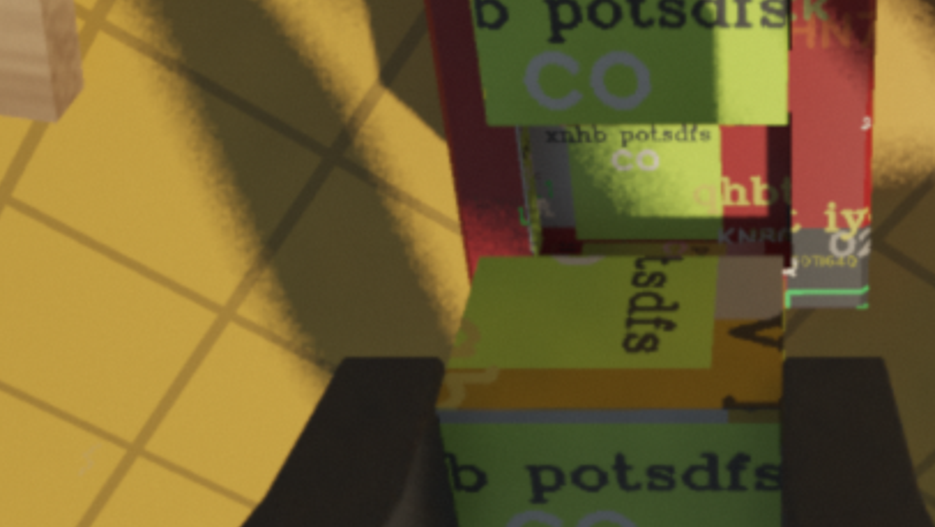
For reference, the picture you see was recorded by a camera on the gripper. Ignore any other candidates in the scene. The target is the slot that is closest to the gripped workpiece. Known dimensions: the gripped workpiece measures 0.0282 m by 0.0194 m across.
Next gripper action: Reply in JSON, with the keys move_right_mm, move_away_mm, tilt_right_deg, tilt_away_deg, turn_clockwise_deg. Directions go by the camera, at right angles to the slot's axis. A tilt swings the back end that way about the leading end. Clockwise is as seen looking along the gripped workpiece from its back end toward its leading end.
{"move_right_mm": 0.3, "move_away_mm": -0.3, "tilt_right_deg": 0, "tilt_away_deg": 0, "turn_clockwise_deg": 0}

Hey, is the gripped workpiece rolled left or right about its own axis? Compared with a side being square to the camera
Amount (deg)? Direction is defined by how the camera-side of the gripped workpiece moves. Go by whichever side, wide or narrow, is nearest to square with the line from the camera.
Left, 10 degrees
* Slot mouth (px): x=659, y=193
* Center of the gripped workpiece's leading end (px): x=637, y=337
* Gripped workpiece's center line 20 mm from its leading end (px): x=618, y=480
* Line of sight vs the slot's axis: 33 degrees
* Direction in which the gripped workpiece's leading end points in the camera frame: [0.01, -0.60, 0.80]
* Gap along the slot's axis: 25.4 mm
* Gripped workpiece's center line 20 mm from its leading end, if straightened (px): x=619, y=480
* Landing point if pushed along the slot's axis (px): x=656, y=195
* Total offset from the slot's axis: 0.4 mm
